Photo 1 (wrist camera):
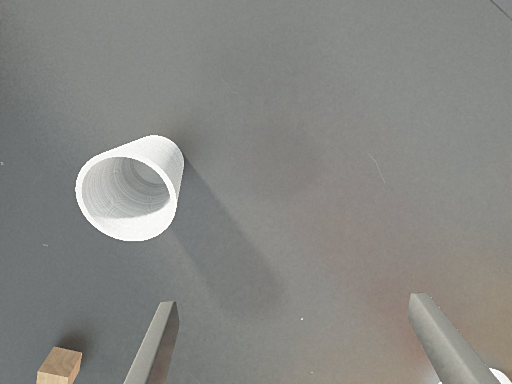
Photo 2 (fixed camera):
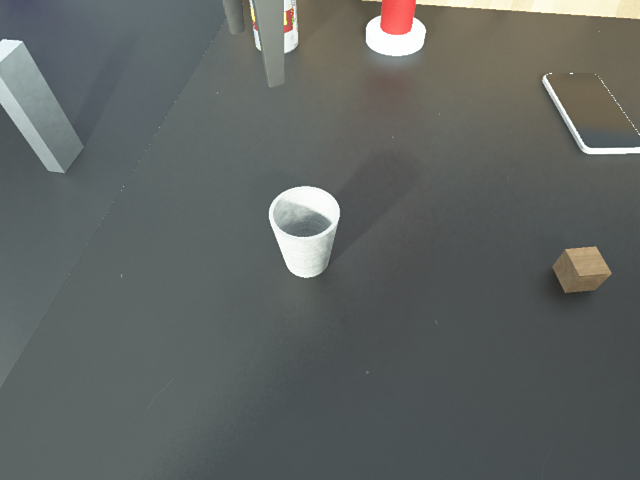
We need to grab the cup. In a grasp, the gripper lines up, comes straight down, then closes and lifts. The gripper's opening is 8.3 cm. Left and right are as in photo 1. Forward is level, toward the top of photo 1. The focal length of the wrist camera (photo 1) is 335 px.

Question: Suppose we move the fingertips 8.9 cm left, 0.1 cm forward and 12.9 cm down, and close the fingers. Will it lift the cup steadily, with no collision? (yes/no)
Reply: yes

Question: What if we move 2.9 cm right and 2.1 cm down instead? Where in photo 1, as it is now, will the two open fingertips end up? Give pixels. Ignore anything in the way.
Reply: [256, 275] and [456, 268]

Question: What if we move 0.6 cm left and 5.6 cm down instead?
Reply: [189, 232] and [351, 226]
